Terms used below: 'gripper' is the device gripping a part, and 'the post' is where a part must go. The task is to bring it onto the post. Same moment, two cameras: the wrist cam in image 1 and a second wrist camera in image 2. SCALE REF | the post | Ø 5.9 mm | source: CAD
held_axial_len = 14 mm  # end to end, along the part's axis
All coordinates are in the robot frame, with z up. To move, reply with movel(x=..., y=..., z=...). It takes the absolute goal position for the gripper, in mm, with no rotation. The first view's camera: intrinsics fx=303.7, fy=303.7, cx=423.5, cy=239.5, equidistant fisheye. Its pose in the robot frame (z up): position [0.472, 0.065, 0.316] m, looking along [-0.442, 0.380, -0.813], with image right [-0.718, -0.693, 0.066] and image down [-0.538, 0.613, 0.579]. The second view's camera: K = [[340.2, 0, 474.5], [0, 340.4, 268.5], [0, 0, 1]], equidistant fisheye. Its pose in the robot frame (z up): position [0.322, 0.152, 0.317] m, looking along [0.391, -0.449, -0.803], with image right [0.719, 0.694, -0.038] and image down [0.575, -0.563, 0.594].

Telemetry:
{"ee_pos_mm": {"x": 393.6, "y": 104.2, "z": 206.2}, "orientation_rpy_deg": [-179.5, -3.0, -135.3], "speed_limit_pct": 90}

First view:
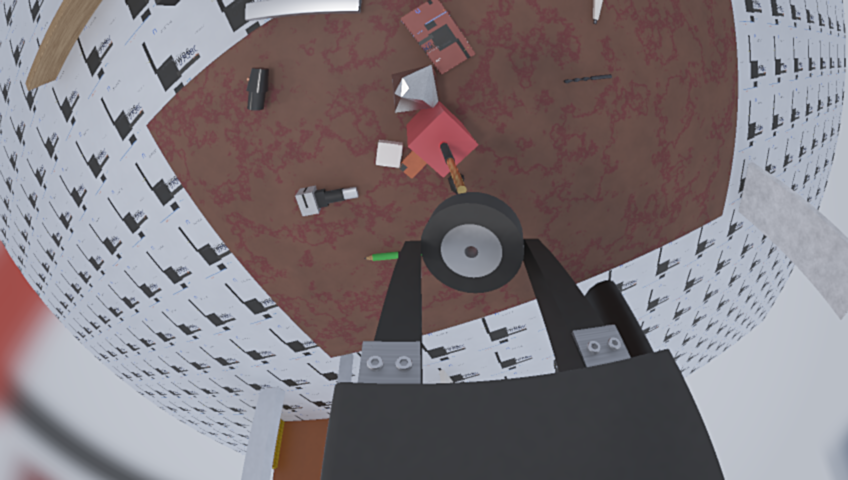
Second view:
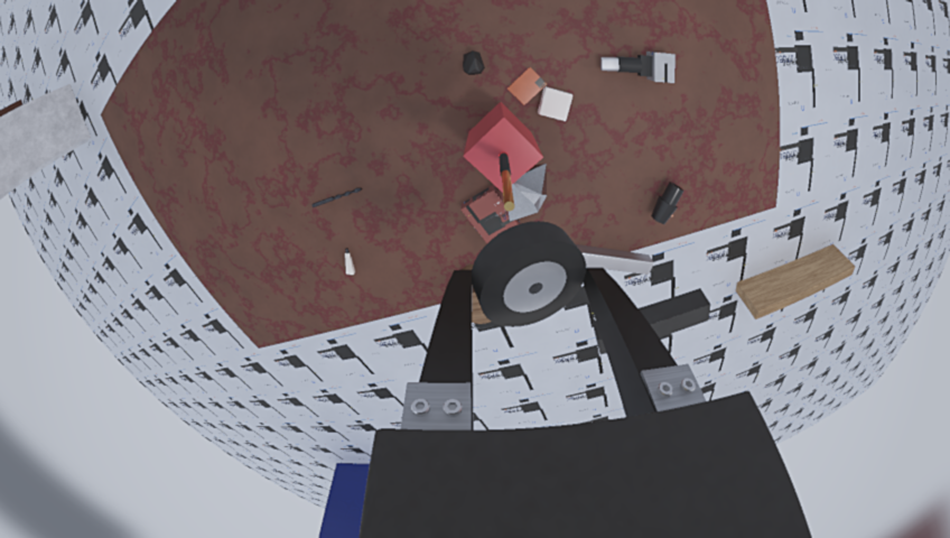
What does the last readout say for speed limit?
90%

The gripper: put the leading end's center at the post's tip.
movel(x=390.1, y=103.1, z=152.0)

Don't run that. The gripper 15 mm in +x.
movel(x=408.6, y=104.2, z=206.2)
